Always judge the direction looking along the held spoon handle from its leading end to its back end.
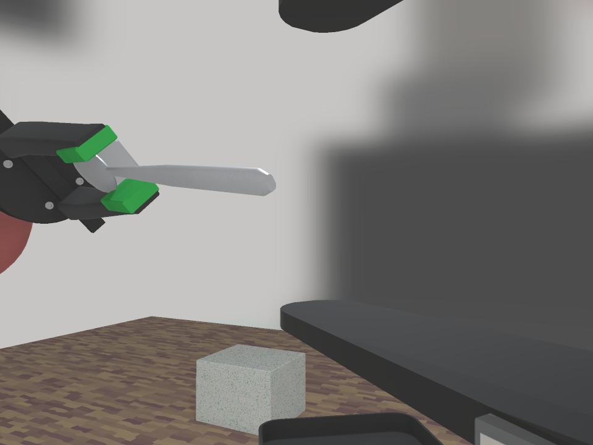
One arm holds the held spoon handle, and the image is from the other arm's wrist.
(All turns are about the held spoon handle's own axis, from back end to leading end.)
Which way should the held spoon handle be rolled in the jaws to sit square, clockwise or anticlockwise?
Anticlockwise
